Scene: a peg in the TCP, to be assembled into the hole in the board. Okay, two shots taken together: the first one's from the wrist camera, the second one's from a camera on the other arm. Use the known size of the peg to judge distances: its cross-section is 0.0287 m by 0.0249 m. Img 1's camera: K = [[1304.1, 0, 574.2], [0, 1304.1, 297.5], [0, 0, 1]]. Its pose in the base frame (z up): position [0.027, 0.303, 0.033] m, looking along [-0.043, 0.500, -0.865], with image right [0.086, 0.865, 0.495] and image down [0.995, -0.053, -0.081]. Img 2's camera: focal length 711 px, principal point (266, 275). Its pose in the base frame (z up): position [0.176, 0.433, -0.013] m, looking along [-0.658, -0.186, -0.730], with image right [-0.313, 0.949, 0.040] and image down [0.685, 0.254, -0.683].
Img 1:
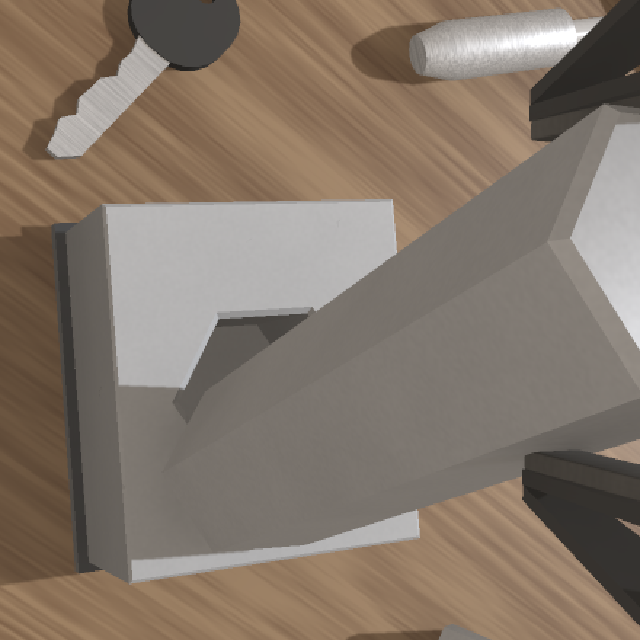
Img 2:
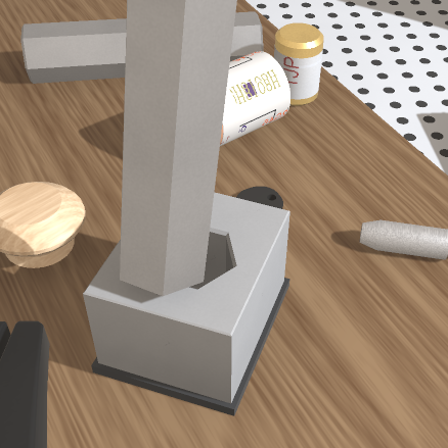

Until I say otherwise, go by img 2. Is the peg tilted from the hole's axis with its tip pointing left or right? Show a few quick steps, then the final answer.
Tip at (161, 269)
50 mm back along its center line: (171, 121)
If it were straight, that would be at (147, 135)
The difference has a component of 24.9 px right
At about 3.86 px/mm, that's 24.9 / 3.86 = 6.5 mm
Its rear end leans asin(6.5 / 50) = 7° that way, so its tip points left
=> left

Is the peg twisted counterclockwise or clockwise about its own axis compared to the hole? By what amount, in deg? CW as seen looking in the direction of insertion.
clockwise, 4°

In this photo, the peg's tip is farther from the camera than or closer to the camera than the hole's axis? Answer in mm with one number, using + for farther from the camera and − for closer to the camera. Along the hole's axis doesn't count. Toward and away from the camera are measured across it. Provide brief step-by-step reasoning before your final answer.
Img 2: tip at (161, 269), hole at (190, 253)
Img 1: tip at (252, 470), hole at (271, 393)
Let g be the gap along the axis, d the offset away from img 2's camera, and s the offset to the right in img 2
s ≈ -9.5 mm
In img 2 it looks -4.4 mm out along the axis: 0.71 g + 0.71 d + 0.02 s = -4.4
In img 1 it looks 11.9 mm across the axis (down is positive): -0.88 d - 0.47 s = 11.9
Solving: g = 2.5 mm, d = -8.4 mm
=> -8.4

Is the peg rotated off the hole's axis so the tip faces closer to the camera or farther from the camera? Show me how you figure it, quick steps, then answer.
If it were straight, the peg would be seen about 44° from end-on
It's seen about 52° from end-on
Its rear end leans 52 - 44 = 8° farther from the camera, so its tip points closer to the camera
=> closer
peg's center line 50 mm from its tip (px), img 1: (376, 408)
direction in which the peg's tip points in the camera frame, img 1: [-0.52, 0.26, 0.81]
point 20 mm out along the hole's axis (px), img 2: (187, 206)
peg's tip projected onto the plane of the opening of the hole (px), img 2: (161, 274)
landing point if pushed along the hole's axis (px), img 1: (247, 469)

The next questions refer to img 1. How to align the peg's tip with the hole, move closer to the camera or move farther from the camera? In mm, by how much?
farther, 3.2 mm

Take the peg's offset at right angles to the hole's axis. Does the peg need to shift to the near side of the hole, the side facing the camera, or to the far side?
far
